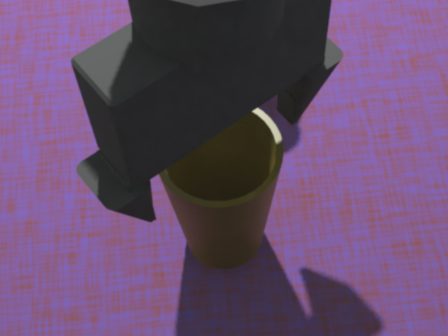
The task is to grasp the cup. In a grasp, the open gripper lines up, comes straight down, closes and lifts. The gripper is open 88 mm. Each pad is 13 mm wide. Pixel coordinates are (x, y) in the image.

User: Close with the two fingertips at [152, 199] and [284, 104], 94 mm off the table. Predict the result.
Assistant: It's held firmly, and lifts cleanly.
